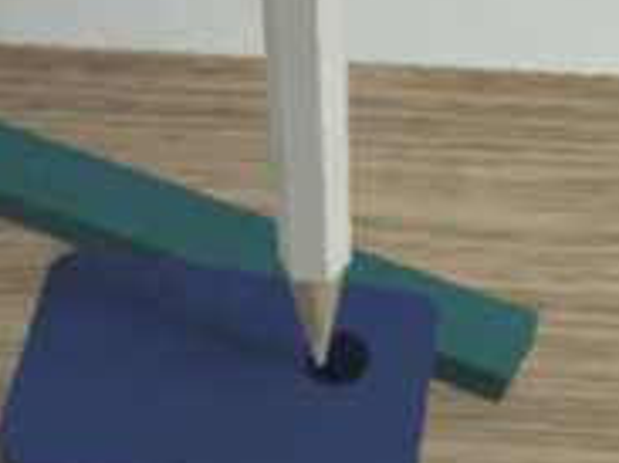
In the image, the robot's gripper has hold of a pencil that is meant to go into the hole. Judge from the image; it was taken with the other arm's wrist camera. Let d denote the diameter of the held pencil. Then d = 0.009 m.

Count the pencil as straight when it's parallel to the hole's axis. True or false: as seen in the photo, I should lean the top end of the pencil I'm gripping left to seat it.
False

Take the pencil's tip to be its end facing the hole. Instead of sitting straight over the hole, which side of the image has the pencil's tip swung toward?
Right

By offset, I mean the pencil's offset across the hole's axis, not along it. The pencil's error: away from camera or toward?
Toward the camera.

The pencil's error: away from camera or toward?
Toward the camera.

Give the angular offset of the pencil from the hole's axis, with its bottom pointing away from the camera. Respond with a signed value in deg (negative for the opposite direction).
-4

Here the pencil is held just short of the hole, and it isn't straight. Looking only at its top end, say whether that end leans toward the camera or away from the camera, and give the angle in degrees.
Away from the camera, 4°
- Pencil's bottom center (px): (319, 362)
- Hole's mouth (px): (334, 355)
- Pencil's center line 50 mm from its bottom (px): (304, 47)
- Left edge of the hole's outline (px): (299, 354)
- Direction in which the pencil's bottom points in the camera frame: [0.07, 0.57, 0.82]
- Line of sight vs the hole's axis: 40°
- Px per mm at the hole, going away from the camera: 5.6
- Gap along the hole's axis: 1.8 mm
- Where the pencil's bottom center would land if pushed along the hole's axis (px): (319, 370)
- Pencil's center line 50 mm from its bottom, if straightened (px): (334, 66)
